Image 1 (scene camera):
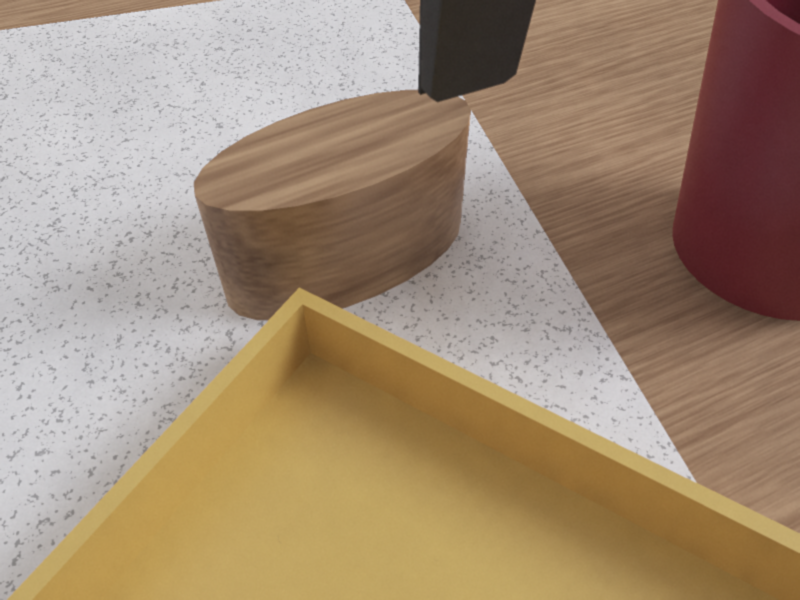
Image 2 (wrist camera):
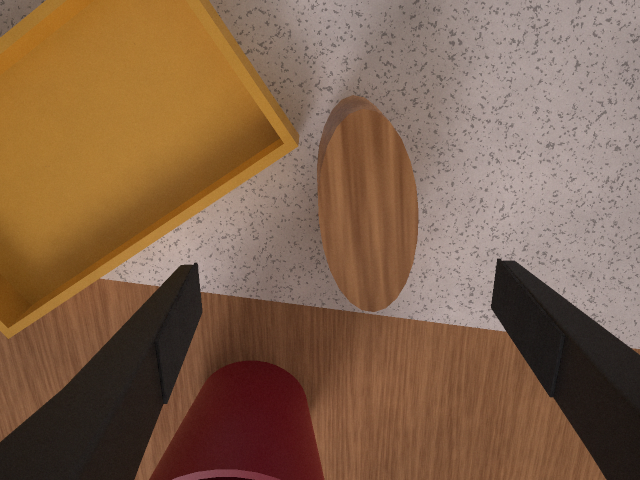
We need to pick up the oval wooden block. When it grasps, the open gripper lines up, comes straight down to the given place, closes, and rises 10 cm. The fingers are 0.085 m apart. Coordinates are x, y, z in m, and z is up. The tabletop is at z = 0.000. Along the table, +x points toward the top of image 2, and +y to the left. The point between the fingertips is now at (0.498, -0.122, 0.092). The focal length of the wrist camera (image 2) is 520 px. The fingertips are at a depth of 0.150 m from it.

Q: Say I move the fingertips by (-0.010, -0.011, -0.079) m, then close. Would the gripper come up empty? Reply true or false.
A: false

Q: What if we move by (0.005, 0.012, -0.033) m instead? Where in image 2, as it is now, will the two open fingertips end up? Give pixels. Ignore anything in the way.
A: (182, 232) and (429, 229)

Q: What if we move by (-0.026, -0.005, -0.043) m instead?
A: (240, 297) and (461, 293)
